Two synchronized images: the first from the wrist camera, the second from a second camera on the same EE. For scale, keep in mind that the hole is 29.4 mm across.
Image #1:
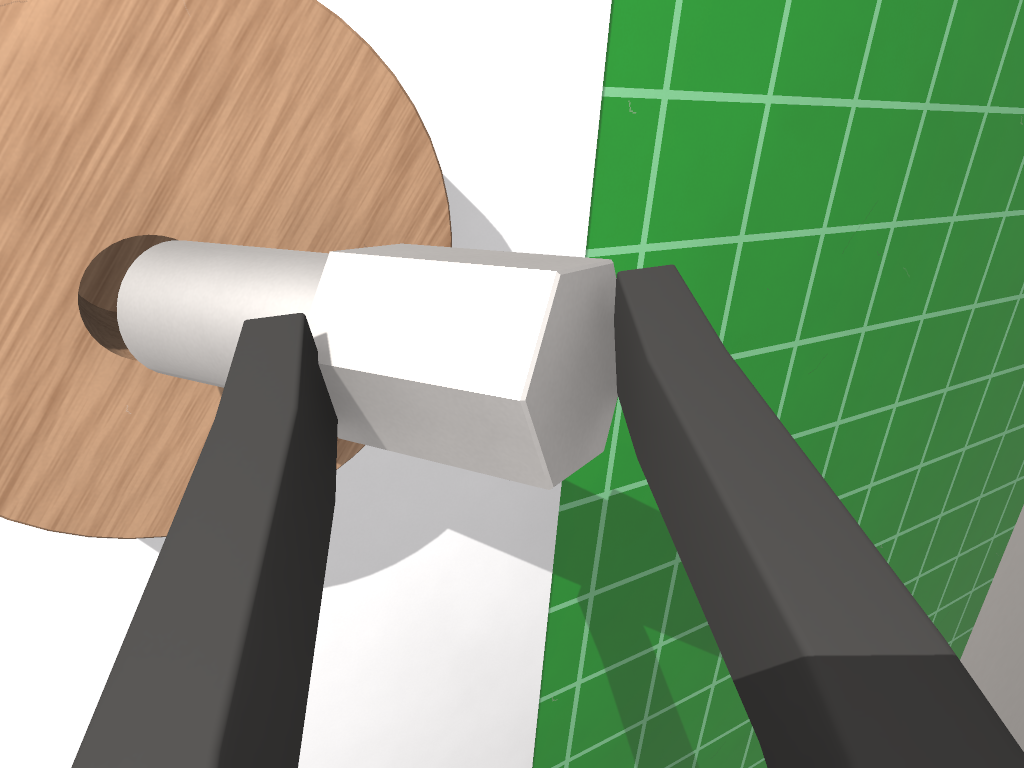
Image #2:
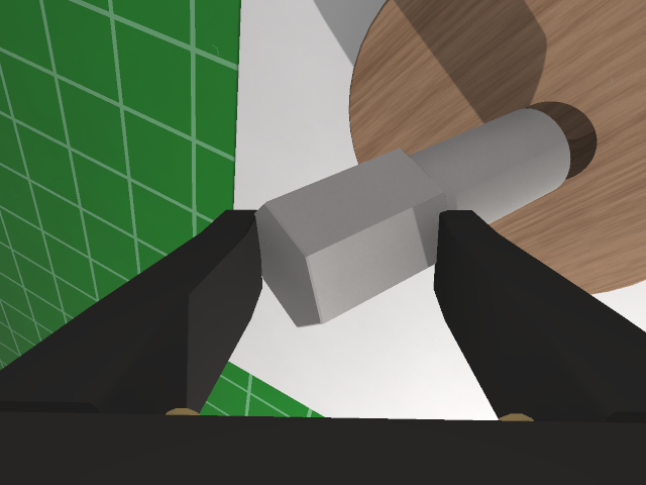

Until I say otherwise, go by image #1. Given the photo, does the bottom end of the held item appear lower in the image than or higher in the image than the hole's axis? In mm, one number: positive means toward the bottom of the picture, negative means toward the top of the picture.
-0.2
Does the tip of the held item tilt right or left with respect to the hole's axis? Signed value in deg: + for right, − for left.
-27
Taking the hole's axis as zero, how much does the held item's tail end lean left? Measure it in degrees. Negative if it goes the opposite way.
-27
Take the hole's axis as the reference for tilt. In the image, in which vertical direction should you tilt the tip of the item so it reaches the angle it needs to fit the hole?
Up
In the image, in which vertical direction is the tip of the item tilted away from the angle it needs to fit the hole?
Down
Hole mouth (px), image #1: (153, 300)
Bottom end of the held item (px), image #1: (180, 308)
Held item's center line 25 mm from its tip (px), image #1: (261, 321)
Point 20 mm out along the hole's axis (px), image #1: (171, 329)
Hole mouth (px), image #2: (549, 143)
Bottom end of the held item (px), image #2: (531, 152)
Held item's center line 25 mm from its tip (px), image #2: (477, 177)
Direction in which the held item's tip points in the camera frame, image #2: [0.83, -0.38, 0.41]
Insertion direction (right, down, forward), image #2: [0.48, -0.54, 0.69]
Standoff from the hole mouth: 9.5 mm
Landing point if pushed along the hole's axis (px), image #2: (537, 140)
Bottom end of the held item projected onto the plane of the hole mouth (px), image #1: (171, 295)
